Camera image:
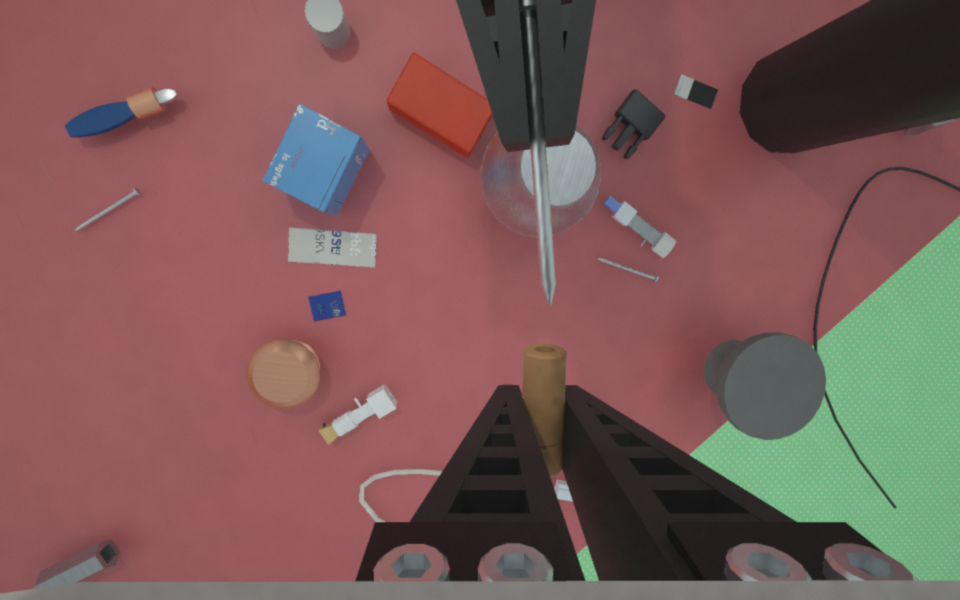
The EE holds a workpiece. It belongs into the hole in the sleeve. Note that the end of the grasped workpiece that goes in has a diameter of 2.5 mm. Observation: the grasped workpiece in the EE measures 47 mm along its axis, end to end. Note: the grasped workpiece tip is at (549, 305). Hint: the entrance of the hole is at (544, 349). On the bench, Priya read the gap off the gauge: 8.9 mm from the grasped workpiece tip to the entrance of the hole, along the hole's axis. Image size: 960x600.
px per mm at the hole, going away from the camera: 1.8
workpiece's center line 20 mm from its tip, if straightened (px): (553, 185)
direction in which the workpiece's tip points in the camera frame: [0.10, 0.98, 0.19]
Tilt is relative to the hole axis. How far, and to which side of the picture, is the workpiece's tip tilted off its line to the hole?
6° to the right
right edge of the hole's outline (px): (555, 349)
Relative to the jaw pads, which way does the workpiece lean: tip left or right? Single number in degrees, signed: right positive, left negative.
0
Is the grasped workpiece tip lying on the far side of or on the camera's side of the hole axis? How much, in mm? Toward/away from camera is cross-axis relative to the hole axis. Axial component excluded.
2.9 mm to the camera's side
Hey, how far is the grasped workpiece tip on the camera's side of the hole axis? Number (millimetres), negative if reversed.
2.9
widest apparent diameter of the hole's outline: 21 px
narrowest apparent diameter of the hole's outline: 7 px
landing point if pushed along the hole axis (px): (548, 355)
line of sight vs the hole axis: 71 degrees
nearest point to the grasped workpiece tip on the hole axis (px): (546, 301)
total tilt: 6 degrees
